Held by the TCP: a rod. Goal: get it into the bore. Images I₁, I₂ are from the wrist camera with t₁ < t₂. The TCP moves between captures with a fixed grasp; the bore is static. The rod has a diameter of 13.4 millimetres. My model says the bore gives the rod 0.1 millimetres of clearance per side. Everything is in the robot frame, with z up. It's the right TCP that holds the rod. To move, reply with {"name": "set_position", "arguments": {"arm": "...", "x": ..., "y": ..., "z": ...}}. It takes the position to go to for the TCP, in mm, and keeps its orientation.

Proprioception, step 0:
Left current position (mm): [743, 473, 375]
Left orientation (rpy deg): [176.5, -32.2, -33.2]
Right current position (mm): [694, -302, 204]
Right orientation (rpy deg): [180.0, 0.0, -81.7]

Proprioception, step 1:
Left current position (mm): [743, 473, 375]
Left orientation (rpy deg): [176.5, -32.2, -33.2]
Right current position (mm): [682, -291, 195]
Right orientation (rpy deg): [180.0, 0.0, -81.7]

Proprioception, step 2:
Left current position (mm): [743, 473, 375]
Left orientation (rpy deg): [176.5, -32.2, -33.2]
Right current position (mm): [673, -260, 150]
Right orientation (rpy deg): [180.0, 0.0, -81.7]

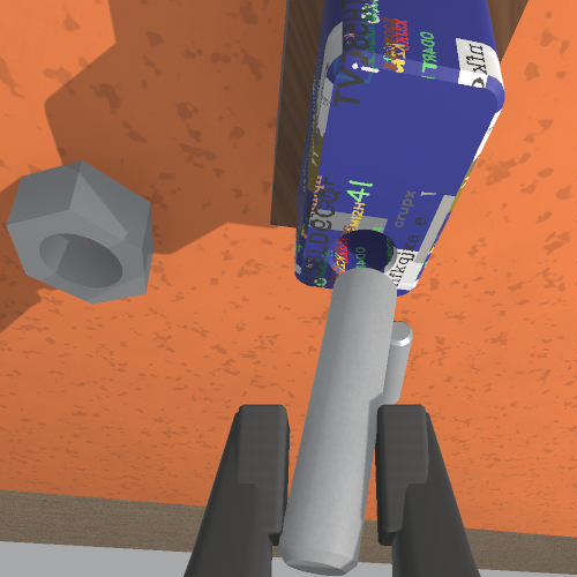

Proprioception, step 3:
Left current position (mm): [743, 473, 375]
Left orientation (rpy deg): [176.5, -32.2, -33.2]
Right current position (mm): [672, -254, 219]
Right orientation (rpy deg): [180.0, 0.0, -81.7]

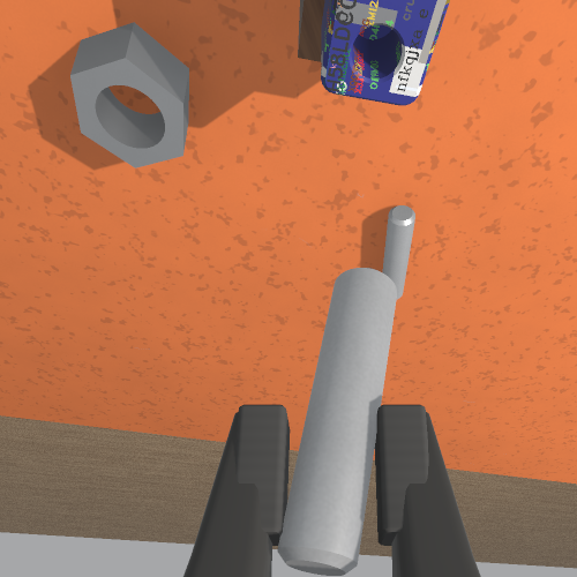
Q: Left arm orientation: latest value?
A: [176.5, -32.2, -33.2]
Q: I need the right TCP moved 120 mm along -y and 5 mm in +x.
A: {"name": "set_position", "arguments": {"arm": "right", "x": 677, "y": -374, "z": 219}}
